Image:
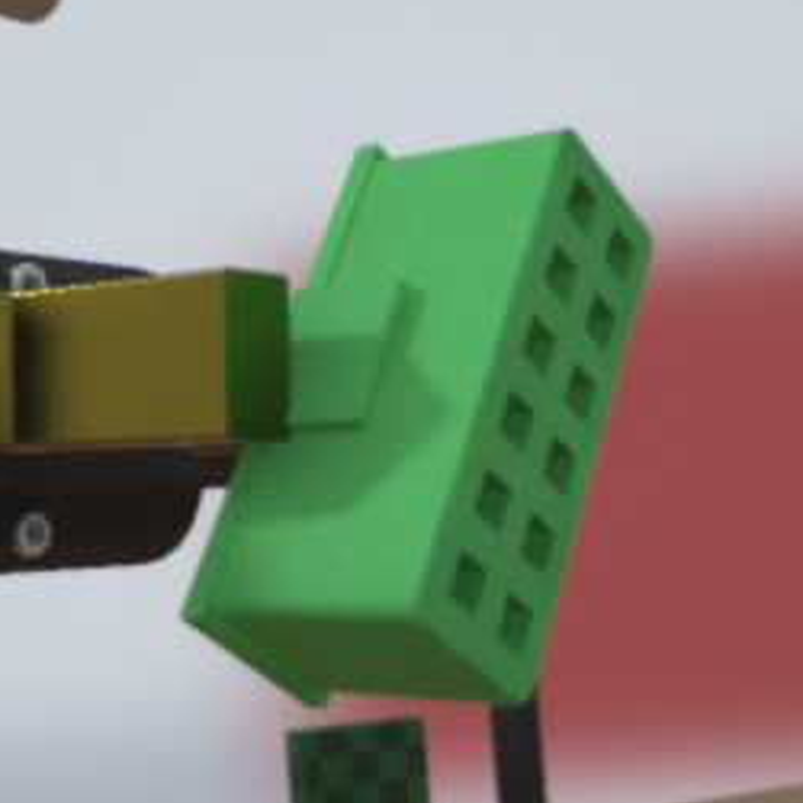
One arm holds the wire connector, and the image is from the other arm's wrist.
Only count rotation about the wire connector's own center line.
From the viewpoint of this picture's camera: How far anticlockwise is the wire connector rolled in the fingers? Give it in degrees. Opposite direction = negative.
-30
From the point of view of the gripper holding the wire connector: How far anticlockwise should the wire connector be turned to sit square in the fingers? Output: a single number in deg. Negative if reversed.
-30
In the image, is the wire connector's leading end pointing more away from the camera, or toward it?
Toward
